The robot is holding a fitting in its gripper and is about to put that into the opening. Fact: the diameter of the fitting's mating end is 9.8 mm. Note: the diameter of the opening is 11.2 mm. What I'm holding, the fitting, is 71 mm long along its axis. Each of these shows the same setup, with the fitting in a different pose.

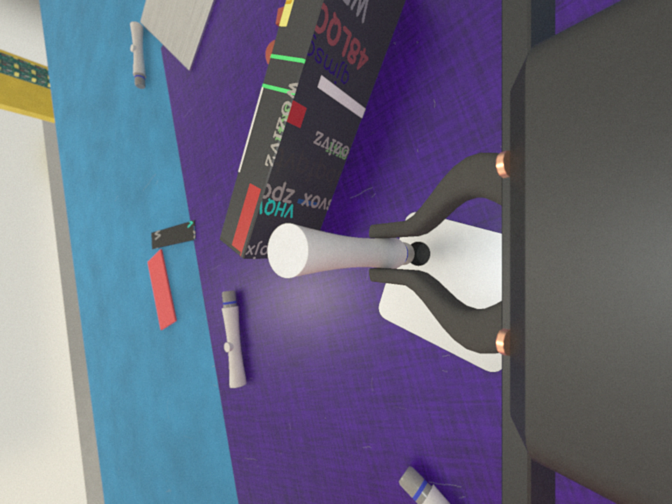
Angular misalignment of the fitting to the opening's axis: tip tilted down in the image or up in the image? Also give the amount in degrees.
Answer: Down, 1°
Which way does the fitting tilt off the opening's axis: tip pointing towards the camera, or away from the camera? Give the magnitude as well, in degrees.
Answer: Away, 2°
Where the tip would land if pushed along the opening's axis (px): [414, 253]
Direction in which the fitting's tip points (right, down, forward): [0.56, 0.01, 0.83]

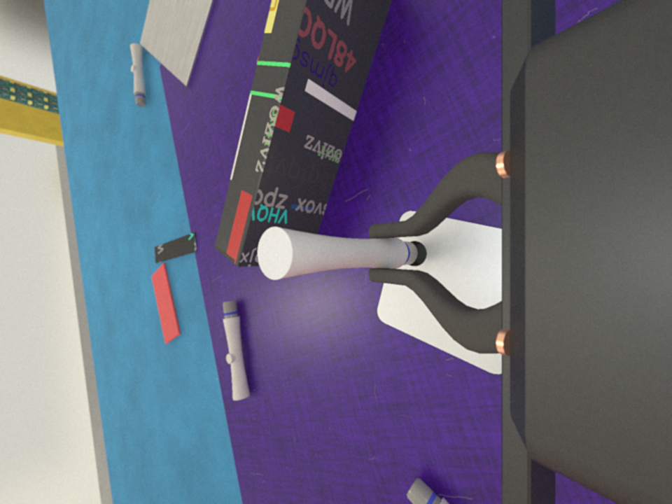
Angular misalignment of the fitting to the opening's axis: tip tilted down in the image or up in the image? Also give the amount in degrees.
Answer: 0°
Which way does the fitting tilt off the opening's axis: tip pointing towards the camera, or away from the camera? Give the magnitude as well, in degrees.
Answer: Towards, 1°
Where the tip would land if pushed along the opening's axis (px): [413, 253]
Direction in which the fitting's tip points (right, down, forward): [0.62, 0.00, 0.79]

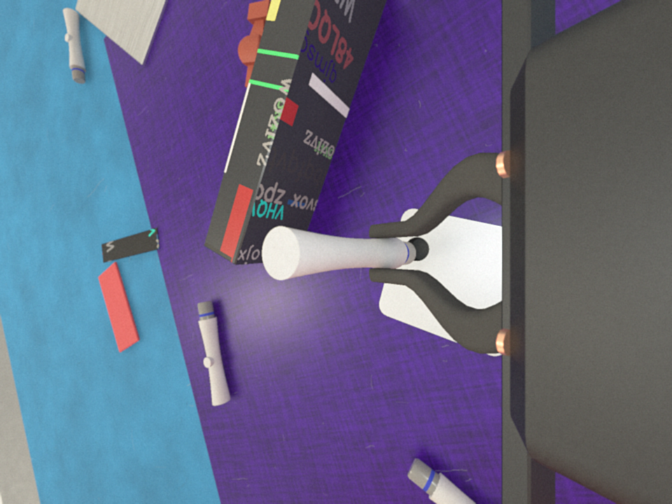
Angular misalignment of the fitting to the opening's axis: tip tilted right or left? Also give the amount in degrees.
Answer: Right, 9°
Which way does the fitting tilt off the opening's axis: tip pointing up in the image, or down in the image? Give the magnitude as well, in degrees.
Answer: Down, 1°
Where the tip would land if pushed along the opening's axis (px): [413, 252]
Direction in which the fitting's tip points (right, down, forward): [0.59, 0.00, 0.81]
